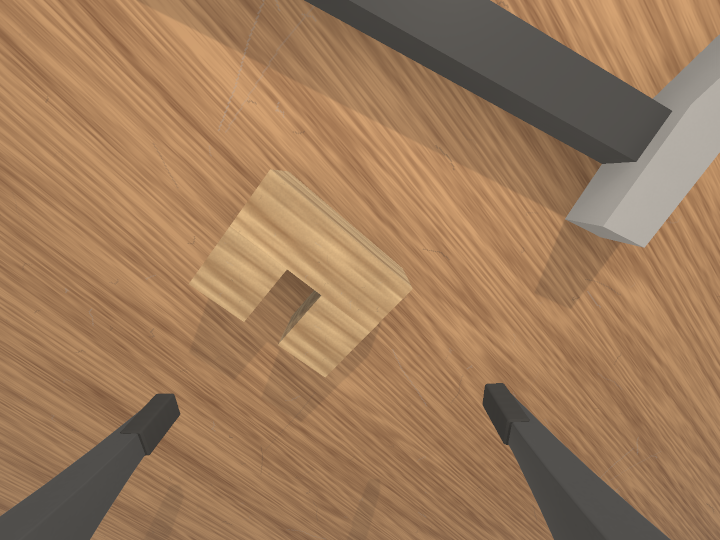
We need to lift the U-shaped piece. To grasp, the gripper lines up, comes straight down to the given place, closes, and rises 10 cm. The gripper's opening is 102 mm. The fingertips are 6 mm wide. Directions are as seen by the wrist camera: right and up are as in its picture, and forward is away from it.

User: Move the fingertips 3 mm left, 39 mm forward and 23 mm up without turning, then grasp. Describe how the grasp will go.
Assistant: It's held firmly, and lifts cleanly.

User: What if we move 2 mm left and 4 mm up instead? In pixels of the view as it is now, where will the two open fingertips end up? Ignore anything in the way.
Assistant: [172, 390] and [477, 381]

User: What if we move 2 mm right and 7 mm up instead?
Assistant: [183, 381] and [487, 372]

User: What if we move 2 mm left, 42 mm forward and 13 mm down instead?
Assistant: [230, 389] and [439, 382]

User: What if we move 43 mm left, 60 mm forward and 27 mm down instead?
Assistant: [172, 399] and [357, 393]
